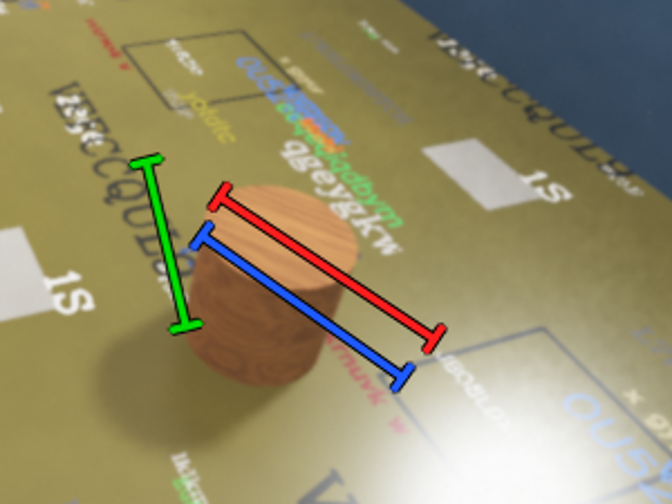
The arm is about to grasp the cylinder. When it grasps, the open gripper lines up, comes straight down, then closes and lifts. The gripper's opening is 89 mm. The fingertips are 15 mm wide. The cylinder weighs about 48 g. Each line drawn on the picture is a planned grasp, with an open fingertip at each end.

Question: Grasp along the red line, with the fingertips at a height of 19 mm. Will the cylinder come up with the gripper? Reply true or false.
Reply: false
